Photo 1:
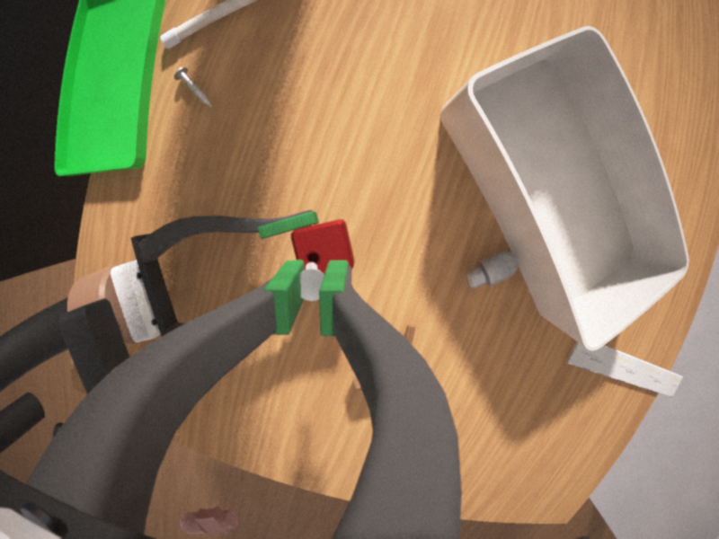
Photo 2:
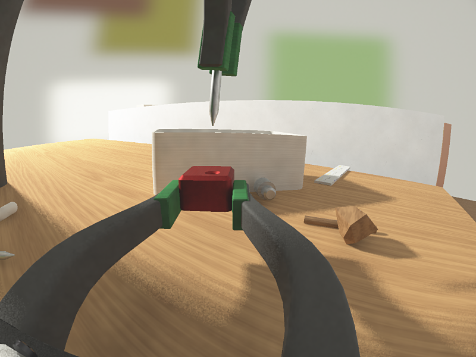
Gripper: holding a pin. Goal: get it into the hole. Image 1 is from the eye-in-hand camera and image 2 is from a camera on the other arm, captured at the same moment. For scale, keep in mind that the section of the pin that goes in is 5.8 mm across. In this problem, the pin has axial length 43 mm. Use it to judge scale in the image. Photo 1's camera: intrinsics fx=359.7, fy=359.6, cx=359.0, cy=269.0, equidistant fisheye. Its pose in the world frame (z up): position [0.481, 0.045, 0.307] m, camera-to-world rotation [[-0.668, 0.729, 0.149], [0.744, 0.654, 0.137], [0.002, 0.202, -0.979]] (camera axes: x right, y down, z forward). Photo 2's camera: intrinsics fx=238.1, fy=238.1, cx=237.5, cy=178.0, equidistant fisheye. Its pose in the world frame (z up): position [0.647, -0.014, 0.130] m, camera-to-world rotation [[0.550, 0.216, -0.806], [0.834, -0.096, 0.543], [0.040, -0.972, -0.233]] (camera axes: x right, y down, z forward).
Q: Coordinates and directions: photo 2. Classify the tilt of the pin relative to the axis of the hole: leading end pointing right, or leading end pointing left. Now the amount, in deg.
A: left, 4.5°
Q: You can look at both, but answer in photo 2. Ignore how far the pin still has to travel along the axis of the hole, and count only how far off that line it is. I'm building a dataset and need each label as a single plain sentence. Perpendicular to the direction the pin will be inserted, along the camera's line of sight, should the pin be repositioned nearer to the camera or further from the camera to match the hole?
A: It should be repositioned nearer to the camera.
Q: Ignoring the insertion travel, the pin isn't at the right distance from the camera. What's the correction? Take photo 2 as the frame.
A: Bring it closer to the camera.
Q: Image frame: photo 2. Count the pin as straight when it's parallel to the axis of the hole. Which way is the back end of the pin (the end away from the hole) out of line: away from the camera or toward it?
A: Away from the camera
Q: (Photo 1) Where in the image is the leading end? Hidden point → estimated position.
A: [311, 265]
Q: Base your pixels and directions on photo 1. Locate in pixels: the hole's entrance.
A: [312, 258]
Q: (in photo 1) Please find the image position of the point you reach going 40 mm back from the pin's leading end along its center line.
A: [311, 283]
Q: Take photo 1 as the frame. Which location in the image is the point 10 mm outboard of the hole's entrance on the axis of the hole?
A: [310, 261]
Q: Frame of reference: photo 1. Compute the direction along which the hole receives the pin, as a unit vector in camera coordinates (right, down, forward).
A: [0.01, -0.17, 0.99]
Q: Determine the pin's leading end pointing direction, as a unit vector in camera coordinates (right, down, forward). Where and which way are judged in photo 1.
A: [-0.13, -0.19, 0.97]
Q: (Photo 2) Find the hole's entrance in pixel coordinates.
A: [212, 172]
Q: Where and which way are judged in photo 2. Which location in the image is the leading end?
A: [212, 126]
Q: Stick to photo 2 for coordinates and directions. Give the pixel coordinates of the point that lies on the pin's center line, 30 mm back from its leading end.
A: [216, 77]
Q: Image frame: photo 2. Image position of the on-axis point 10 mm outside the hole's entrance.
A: [212, 155]
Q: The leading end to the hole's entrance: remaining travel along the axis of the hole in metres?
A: 0.0272 m
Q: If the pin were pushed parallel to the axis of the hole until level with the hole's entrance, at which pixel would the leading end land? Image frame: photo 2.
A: [213, 171]
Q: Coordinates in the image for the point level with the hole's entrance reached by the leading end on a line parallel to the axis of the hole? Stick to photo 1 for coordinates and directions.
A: [318, 258]
